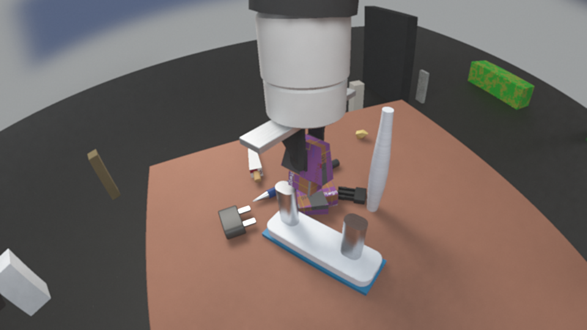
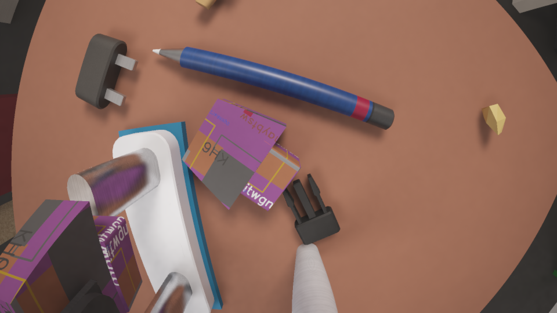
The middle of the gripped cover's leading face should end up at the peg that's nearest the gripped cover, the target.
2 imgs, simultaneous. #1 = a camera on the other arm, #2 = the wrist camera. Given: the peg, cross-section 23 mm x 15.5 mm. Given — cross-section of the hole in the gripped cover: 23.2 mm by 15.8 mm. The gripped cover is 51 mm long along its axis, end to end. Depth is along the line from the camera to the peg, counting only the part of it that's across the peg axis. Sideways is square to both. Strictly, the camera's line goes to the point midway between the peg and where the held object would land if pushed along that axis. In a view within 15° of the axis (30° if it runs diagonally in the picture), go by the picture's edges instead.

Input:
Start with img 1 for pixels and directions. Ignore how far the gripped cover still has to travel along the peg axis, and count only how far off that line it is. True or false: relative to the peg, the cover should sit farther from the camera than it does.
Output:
True
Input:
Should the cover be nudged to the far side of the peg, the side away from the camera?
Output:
Yes
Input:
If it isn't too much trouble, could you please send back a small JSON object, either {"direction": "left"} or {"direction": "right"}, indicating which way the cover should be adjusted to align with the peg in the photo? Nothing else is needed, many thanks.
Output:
{"direction": "left"}
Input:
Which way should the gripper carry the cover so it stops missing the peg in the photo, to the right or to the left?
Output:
It should carry it to the left.
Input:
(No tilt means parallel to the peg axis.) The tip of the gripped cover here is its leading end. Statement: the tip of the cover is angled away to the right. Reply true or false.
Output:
false
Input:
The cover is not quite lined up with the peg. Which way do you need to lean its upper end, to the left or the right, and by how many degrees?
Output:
To the left, 7°
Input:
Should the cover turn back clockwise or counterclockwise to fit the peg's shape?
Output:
counterclockwise
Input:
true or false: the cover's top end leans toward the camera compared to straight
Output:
false
